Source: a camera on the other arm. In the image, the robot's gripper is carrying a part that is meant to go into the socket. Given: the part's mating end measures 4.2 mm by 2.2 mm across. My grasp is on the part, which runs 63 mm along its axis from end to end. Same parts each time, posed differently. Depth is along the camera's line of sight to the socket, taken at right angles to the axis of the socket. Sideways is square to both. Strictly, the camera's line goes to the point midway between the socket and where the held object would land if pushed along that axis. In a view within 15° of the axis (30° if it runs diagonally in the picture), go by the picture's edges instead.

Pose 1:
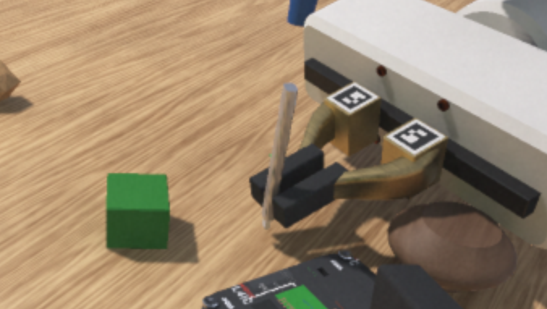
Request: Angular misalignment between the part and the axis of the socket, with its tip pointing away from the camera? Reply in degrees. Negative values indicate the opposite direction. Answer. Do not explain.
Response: +2
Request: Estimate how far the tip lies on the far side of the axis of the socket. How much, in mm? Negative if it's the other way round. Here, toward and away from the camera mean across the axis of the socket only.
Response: +19.2
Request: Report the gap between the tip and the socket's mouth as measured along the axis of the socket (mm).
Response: 0.6 mm

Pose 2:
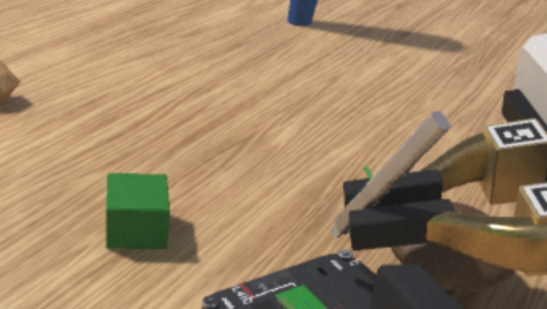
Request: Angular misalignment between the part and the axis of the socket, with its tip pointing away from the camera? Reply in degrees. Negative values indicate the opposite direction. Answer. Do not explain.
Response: +14
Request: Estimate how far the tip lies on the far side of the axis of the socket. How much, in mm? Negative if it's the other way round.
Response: +2.1
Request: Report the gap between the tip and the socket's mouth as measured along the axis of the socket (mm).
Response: 17.2 mm

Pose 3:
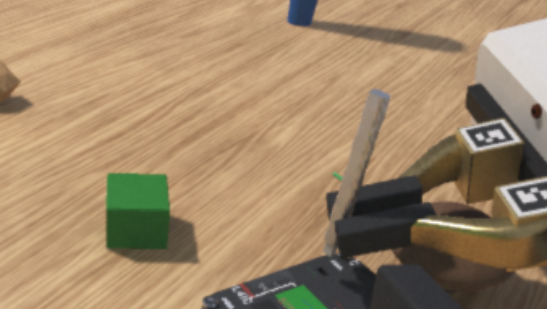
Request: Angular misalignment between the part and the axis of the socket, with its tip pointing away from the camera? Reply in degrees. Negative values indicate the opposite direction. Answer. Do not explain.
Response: -3
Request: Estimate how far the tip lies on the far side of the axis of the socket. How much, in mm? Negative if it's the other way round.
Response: -2.3
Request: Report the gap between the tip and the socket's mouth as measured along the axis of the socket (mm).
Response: 10.9 mm

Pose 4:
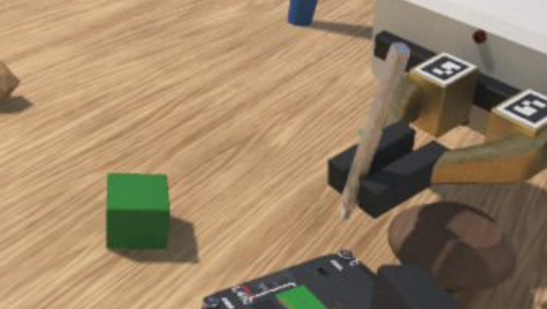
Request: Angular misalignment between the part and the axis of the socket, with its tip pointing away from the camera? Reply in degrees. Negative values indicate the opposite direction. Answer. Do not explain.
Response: +4
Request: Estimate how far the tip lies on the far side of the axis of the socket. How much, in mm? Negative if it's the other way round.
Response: +0.8
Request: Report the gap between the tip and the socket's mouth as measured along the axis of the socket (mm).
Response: 27.1 mm

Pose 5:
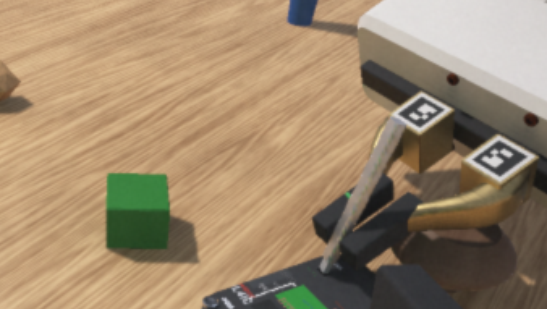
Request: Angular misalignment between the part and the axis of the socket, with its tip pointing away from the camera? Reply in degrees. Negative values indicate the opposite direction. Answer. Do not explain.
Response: -9
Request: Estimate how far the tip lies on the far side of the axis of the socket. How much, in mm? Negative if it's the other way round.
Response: +0.2
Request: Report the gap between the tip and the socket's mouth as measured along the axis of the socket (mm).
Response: 0.5 mm

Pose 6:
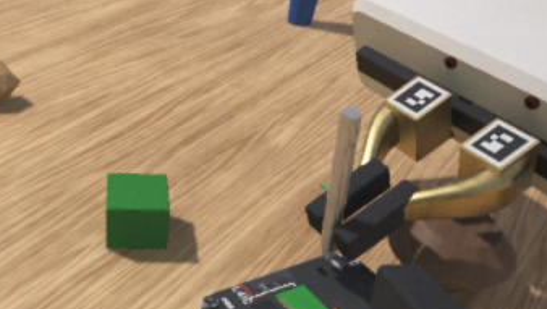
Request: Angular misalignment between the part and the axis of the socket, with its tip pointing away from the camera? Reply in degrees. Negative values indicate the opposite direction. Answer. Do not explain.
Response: +8
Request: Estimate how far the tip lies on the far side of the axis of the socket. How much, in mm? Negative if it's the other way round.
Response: -1.3
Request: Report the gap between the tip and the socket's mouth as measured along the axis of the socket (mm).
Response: 8.5 mm

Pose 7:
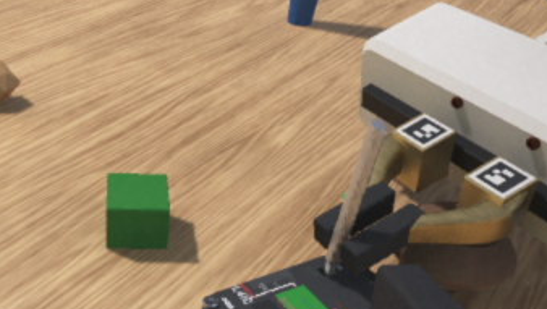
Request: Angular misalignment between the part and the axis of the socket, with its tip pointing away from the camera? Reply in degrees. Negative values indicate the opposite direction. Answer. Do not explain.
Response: 0
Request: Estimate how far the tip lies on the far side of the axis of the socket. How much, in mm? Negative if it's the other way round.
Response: -0.9
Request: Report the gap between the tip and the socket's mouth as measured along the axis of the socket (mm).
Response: 1.6 mm
